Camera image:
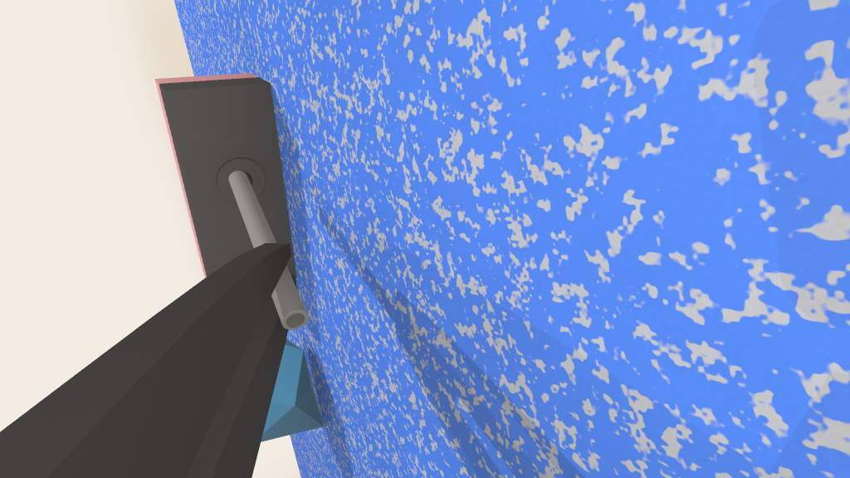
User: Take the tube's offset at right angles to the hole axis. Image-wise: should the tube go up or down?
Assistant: Down
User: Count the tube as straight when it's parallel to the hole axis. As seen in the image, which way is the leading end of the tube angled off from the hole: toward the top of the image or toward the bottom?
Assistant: top
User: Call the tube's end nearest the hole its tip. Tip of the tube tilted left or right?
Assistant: Right
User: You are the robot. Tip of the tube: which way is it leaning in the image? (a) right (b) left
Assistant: a
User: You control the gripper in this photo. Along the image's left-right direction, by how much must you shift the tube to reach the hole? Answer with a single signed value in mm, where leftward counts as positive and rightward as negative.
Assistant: -5.9 mm
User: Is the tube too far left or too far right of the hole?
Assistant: left
